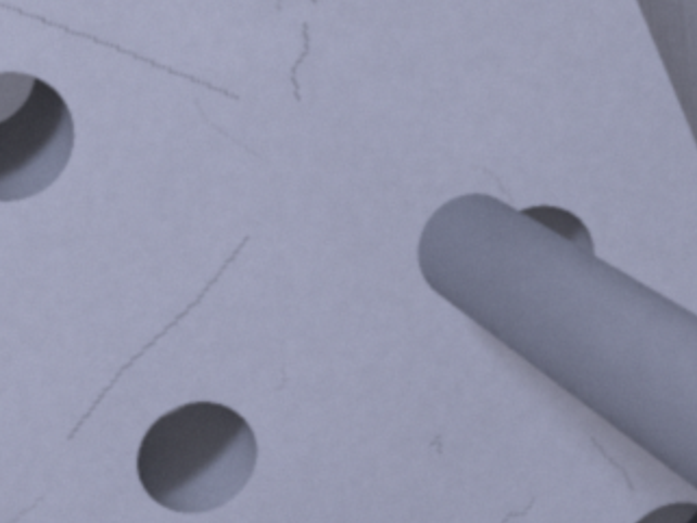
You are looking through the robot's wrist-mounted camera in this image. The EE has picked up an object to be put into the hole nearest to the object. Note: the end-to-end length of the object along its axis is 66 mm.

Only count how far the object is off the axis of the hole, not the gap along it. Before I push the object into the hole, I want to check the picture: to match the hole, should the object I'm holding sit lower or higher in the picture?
lower
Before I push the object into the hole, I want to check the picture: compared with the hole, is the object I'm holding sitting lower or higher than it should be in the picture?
higher
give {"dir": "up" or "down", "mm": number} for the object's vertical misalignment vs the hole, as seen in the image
{"dir": "up", "mm": 3.0}
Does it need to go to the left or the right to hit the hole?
right
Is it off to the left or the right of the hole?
left
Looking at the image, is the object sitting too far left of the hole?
Yes
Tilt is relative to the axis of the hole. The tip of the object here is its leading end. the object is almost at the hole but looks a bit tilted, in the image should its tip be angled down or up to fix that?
its tip should be angled up.
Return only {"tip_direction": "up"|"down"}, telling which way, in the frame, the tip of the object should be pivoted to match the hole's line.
{"tip_direction": "up"}
